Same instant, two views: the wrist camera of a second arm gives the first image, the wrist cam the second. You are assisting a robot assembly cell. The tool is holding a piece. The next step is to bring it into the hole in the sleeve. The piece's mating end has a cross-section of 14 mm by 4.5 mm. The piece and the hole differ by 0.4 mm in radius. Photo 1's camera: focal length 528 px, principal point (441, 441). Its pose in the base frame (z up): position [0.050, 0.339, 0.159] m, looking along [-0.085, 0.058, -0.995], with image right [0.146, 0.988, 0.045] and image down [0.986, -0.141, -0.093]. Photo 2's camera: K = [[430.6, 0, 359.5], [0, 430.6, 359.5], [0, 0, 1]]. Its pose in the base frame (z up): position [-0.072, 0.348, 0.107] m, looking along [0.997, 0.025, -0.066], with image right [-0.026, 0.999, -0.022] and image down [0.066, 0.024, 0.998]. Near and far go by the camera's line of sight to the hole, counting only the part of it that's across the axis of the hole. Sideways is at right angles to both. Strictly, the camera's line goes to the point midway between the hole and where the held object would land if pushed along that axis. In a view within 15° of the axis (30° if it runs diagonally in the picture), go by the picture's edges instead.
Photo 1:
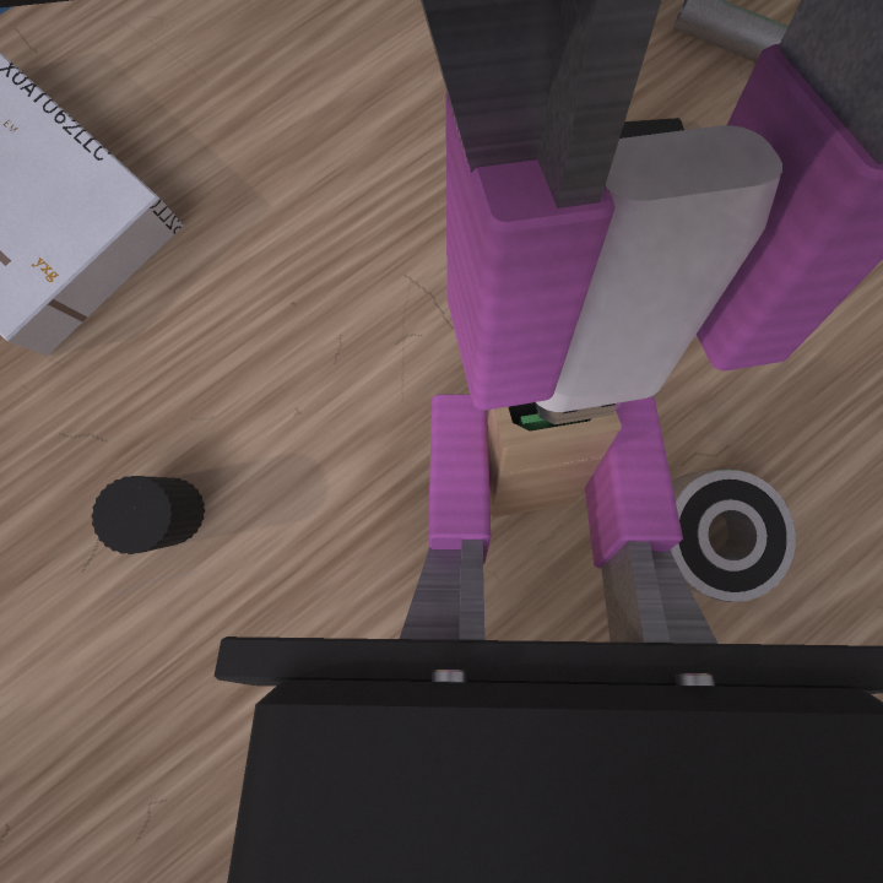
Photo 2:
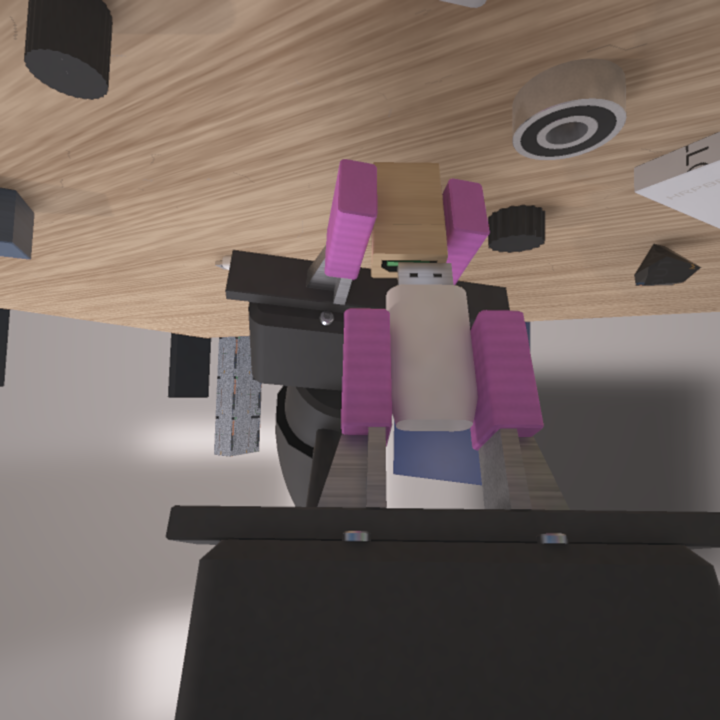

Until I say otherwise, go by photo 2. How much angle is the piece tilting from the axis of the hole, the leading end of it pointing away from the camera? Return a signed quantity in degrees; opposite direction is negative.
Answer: 0
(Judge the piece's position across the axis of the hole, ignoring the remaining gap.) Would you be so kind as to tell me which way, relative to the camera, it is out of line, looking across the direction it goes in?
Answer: Away from the camera
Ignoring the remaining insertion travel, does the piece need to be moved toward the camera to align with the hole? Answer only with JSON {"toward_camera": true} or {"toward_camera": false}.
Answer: {"toward_camera": true}
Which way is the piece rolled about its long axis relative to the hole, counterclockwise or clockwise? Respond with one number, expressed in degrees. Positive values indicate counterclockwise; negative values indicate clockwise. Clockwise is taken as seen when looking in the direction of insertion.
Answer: 0
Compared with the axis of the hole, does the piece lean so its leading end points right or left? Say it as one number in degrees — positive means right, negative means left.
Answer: 0
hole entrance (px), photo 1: (555, 412)
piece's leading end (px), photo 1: (579, 408)
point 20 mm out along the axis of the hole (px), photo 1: (582, 335)
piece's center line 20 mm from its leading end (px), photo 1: (613, 330)
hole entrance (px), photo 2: (408, 266)
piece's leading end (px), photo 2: (423, 267)
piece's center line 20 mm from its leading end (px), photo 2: (427, 332)
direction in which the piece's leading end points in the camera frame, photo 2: [0.01, -0.90, 0.44]
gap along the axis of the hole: 0.1 mm
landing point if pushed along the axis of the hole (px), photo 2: (423, 267)
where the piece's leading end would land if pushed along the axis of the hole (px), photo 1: (579, 409)
